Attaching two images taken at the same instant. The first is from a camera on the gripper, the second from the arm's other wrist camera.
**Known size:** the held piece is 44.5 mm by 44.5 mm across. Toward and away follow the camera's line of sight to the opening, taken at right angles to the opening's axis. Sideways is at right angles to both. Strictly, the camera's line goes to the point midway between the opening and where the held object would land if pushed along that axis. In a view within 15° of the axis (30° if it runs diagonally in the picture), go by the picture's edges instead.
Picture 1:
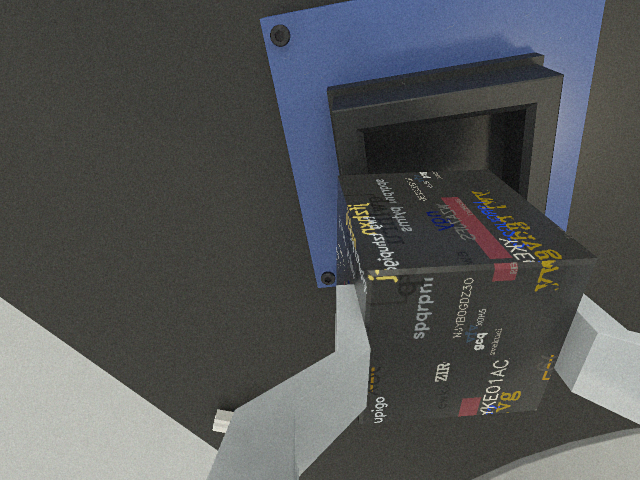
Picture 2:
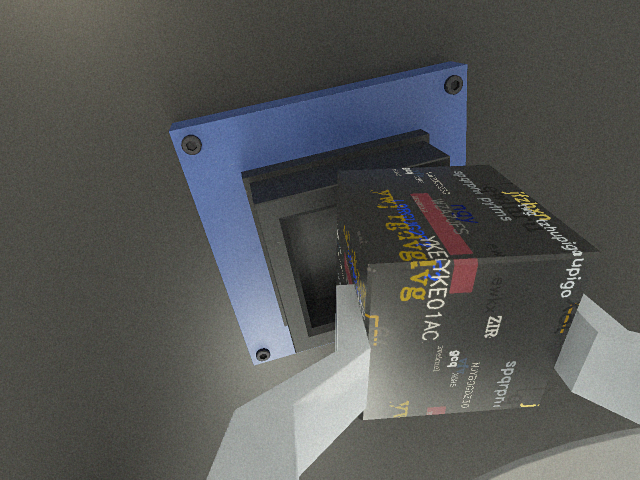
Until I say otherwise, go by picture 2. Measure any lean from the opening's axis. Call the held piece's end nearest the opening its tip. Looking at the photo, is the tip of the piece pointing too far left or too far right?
It's pointing too far right.

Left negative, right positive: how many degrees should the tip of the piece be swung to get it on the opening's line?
-7°

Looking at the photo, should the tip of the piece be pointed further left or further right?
It should be pointed further left.

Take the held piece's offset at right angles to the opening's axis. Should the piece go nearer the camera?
No

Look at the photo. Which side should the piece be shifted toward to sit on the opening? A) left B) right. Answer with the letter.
A

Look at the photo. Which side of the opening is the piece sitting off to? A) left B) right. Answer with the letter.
B

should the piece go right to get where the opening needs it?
no

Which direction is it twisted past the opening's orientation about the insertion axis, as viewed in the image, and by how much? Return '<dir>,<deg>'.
clockwise,9

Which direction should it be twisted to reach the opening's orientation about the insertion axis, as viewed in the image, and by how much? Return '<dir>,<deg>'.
counterclockwise,9
